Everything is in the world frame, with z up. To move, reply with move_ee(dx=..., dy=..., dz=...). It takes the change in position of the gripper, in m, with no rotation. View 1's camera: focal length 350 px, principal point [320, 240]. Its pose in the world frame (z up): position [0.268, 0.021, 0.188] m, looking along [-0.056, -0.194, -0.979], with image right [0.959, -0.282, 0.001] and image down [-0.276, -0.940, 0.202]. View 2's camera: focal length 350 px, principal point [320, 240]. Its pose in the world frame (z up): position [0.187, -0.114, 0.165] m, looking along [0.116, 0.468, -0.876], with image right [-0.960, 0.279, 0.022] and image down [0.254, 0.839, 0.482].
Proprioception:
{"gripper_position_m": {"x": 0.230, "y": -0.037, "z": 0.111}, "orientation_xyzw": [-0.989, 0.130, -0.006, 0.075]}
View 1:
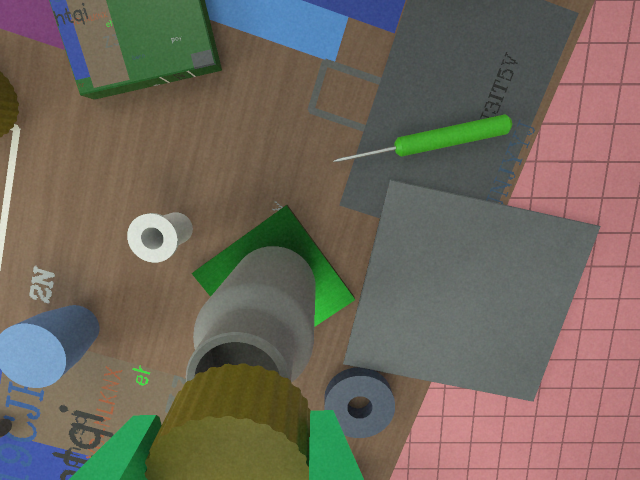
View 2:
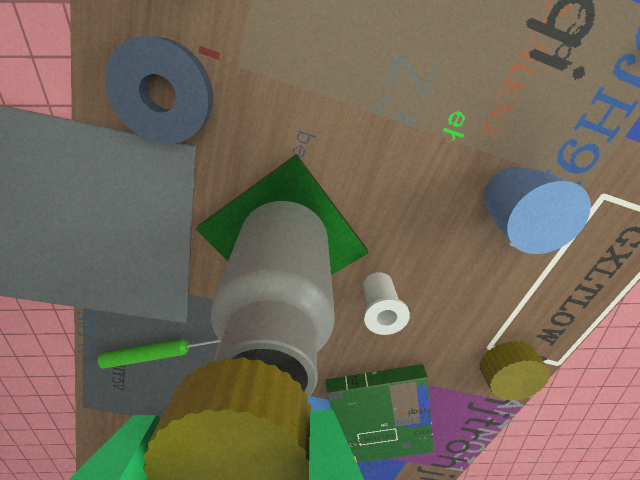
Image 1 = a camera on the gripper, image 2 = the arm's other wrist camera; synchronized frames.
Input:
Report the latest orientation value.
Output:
[-0.989, 0.130, -0.006, 0.075]
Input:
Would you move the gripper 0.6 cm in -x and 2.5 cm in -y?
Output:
move_ee(dx=-0.006, dy=-0.025, dz=0.000)
